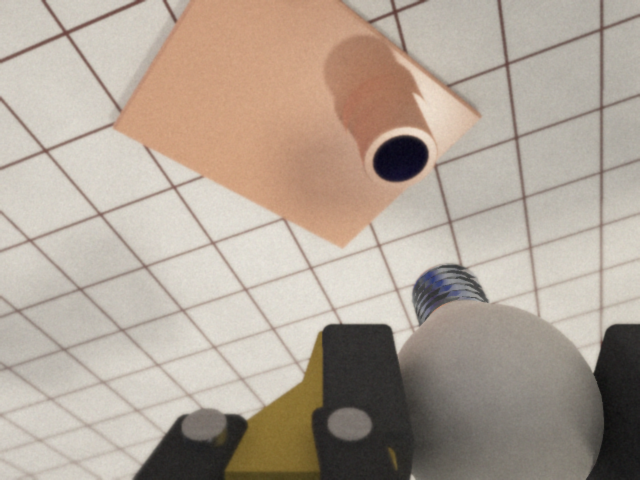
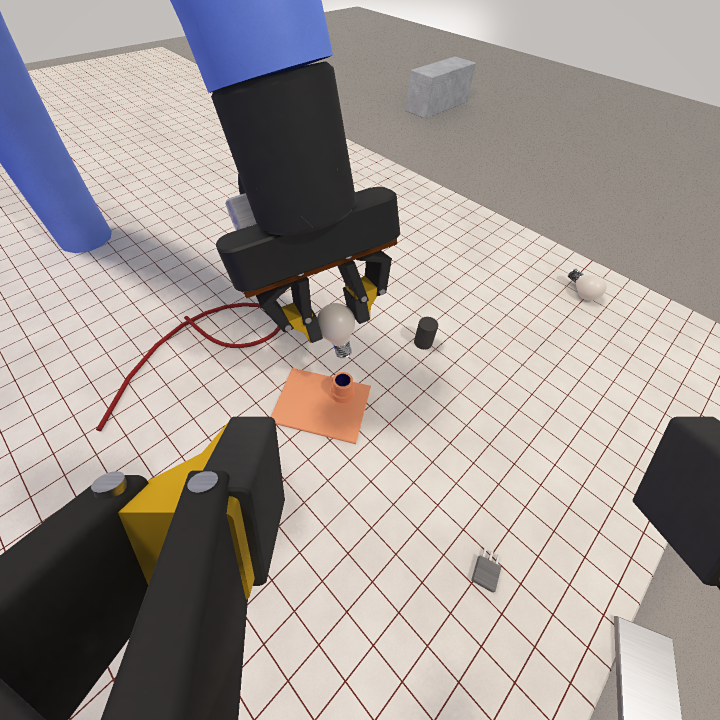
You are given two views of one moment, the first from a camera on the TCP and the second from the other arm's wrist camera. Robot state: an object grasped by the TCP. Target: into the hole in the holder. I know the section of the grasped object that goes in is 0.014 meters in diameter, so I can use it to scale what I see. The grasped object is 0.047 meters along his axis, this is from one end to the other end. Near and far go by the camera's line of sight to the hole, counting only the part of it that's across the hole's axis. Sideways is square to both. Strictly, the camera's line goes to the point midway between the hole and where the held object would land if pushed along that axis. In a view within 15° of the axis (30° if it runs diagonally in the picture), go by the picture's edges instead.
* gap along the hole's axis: 43.3 mm
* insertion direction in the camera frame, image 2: [-0.04, 0.59, 0.81]
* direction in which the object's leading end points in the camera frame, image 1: [0.00, -0.45, 0.89]

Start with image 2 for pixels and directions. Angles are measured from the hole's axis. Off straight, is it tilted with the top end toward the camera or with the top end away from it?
Top away

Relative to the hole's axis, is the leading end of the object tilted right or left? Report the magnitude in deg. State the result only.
right, 12°

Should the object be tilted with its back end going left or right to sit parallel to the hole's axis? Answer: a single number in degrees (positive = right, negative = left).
12
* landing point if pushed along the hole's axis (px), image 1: (399, 165)
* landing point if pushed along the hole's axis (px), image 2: (343, 381)
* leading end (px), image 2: (343, 353)
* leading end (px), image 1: (445, 291)

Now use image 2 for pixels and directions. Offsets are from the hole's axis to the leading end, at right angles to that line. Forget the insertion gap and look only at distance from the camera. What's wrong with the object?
Too close to the camera.

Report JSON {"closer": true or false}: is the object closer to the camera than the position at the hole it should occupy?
{"closer": true}
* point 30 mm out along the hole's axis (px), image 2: (343, 361)
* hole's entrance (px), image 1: (400, 159)
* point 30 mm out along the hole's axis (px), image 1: (430, 239)
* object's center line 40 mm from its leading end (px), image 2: (333, 313)
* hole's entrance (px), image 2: (342, 380)

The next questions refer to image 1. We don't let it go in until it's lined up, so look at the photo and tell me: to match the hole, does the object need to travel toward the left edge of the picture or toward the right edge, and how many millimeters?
Toward the right edge, 0.9 mm

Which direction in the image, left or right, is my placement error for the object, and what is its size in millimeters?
Left, 0.9 mm
